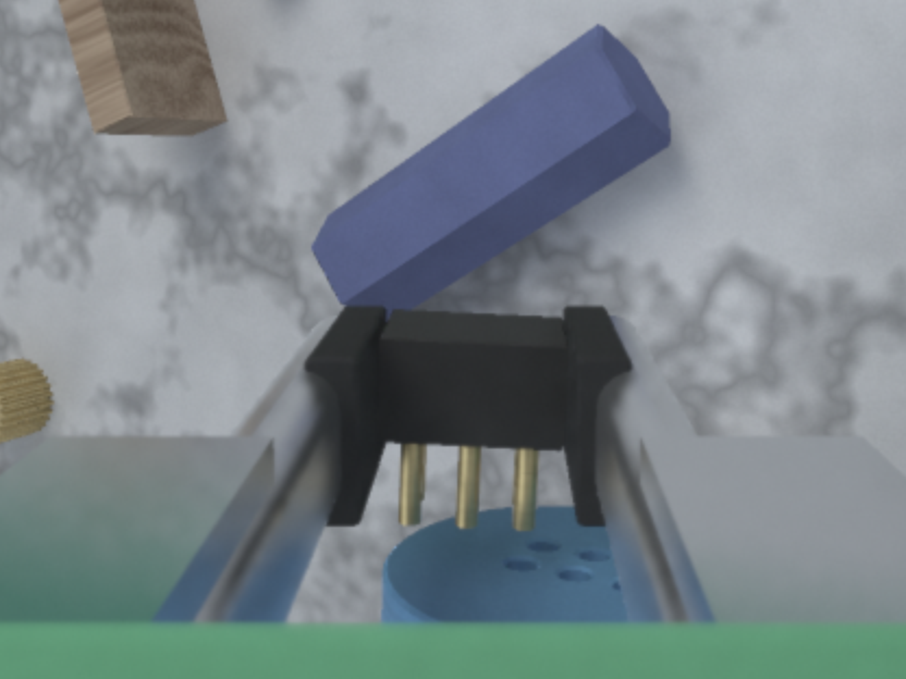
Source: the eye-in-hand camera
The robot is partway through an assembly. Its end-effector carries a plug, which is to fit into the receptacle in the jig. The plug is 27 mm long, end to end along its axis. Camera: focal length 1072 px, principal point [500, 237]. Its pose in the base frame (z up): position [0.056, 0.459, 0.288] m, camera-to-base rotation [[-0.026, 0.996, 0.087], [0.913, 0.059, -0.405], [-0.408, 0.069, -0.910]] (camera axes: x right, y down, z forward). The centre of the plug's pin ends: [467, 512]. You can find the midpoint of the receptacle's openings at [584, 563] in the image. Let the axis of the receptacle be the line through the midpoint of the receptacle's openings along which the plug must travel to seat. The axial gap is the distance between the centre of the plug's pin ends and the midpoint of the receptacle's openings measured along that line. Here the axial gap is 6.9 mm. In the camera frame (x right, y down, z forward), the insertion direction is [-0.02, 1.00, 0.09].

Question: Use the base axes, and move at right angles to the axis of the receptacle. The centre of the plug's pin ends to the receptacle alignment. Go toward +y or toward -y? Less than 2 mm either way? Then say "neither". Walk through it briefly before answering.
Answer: Move to the right ≈ 16.9 mm, along [0.00, 0.93, -0.38]
Move away from the viewer ≈ -0.3 mm, along [0.00, -0.38, -0.93]
y: 16.9 × 0.93 + -0.3 × -0.38 = 15.8 mm
Answer: +y
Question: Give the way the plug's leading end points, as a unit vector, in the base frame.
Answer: [1.00, -0.05, -0.05]
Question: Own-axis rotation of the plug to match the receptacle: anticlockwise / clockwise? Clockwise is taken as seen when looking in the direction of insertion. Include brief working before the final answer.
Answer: Across its leading end, its midline runs from [404, 509] to [530, 515]
Matched to the receptacle, that would run from [411, 499] to [525, 525]
So it's rolled about 24° anticlockwise
Answer: clockwise
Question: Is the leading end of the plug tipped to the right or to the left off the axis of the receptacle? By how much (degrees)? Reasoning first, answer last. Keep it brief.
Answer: Leading end at [467, 512]
20 mm back along its center line: [473, 377]
If it were straight, that would be at [470, 374]
The difference has a component of 4.1 px to the right
At about 7.08 px/mm, that's 4.1 / 7.08 = 0.6 mm
Its back end leans asin(0.6 / 20) = 2° that way, so its leading end points to the left
Answer: left, 2 degrees
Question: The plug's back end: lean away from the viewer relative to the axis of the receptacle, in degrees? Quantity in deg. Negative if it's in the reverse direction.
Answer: -4
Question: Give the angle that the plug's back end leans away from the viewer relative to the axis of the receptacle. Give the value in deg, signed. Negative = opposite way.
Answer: -4
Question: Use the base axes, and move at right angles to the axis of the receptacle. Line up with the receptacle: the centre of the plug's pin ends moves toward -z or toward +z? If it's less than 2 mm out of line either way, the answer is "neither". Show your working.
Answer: Move to the right ≈ 16.9 mm, along [0.00, 0.93, -0.38]
Move away from the viewer ≈ -0.3 mm, along [0.00, -0.38, -0.93]
z: 16.9 × -0.38 + -0.3 × -0.93 = -6.1 mm
Answer: -z
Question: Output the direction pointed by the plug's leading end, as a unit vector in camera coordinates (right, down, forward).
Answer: [-0.05, 0.99, 0.16]
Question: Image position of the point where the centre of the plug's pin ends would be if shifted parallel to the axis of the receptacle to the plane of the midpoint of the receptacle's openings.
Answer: [466, 558]
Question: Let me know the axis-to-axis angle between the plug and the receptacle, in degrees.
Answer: 4 degrees
